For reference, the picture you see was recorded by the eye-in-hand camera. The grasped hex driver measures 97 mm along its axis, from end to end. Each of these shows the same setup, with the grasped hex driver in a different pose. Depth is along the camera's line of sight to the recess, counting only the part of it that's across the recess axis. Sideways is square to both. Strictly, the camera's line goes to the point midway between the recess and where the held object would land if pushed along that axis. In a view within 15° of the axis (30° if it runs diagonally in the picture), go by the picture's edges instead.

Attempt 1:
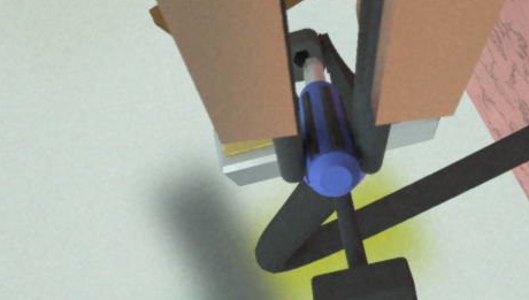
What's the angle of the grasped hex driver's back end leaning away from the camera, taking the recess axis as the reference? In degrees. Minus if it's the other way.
-3
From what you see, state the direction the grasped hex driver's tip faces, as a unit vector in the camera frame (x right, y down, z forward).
[-0.02, -0.52, 0.85]

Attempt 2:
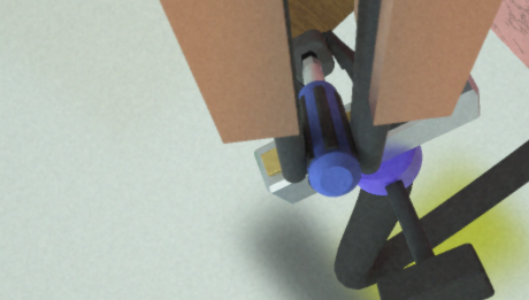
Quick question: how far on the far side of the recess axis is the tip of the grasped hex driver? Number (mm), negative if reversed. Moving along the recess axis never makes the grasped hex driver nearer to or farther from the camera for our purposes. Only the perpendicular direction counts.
0.0
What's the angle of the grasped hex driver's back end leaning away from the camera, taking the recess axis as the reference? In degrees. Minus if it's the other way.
0
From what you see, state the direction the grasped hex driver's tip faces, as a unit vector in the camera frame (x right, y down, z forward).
[-0.03, -0.52, 0.85]

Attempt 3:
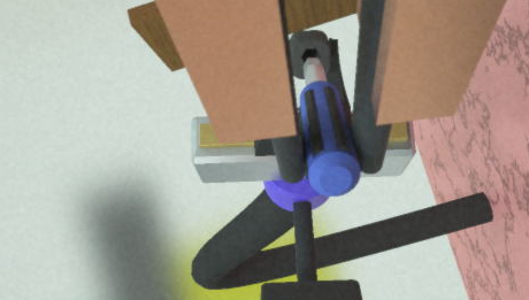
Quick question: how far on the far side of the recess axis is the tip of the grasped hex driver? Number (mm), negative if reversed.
0.1
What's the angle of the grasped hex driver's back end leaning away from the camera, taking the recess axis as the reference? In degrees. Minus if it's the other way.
0
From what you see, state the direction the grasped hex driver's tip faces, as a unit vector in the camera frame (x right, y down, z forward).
[-0.02, -0.52, 0.85]

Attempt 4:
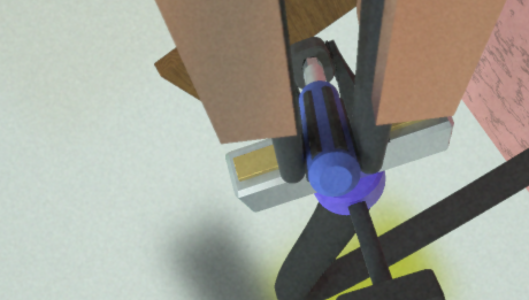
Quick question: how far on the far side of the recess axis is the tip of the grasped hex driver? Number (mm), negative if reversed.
-1.7
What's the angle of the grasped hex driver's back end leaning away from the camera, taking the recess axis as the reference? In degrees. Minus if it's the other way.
1
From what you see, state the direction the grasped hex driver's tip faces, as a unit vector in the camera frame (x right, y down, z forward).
[-0.02, -0.52, 0.85]

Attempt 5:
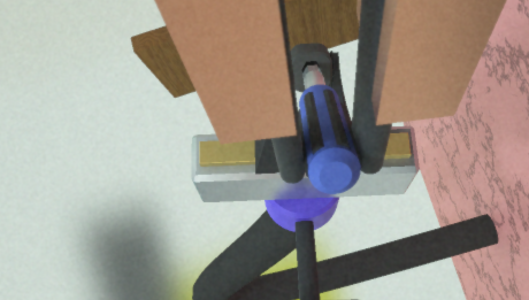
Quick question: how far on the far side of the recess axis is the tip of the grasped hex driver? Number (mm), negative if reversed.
0.1
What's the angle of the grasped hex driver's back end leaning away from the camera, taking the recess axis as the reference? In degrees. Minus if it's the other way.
0
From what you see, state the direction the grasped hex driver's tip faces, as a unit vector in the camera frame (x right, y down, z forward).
[-0.02, -0.48, 0.88]

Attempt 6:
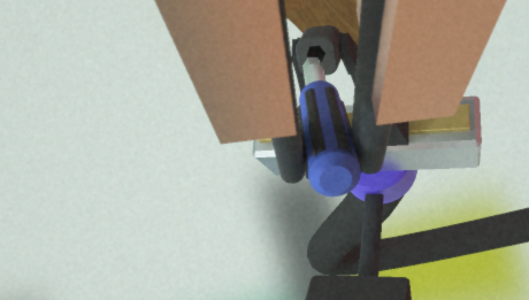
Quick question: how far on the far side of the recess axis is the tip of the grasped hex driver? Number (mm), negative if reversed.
1.0
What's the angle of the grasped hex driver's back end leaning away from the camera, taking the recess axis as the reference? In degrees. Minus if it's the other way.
-9
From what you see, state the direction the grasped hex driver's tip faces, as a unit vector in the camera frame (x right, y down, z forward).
[-0.02, -0.52, 0.85]

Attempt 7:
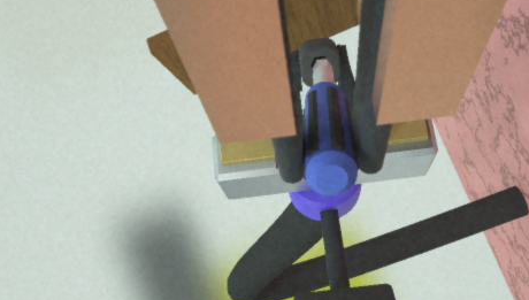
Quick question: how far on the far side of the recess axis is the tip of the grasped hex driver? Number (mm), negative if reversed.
-2.6
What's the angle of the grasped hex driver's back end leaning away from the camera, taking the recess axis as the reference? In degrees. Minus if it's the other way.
0
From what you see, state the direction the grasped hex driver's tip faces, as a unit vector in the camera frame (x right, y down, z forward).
[0.04, -0.51, 0.86]

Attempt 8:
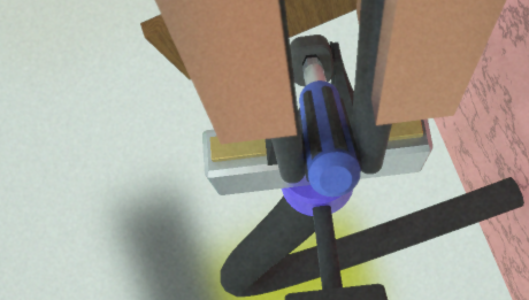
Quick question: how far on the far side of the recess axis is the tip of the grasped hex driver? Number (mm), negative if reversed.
0.0
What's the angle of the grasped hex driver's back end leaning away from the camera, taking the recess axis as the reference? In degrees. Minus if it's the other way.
0
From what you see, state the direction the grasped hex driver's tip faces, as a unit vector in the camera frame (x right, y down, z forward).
[-0.02, -0.52, 0.85]
